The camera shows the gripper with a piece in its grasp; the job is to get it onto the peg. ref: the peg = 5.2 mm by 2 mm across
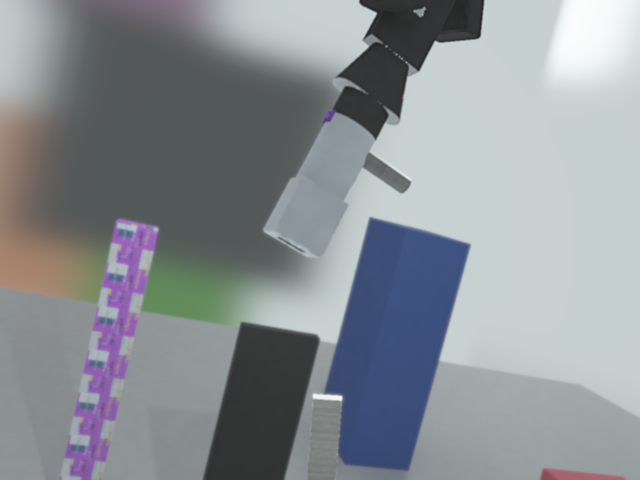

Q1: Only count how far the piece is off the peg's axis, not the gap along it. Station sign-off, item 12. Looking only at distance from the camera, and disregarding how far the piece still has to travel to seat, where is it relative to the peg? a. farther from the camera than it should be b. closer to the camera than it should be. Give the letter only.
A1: a
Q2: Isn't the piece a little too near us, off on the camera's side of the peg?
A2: No
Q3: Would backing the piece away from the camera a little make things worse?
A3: Yes
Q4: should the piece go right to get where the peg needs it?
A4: yes
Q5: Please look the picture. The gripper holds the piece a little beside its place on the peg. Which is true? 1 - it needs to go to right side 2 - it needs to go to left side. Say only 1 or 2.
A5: 1
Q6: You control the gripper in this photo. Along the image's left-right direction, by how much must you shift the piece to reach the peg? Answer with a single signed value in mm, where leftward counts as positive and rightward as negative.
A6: -8 mm
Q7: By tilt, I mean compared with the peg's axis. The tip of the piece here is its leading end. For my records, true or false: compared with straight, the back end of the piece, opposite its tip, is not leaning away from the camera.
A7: False
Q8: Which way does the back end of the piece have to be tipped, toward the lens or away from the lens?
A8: Toward the lens
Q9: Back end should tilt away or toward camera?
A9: toward
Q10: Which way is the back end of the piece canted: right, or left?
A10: It's canted right.
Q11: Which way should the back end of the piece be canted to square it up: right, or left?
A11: It should be canted left.
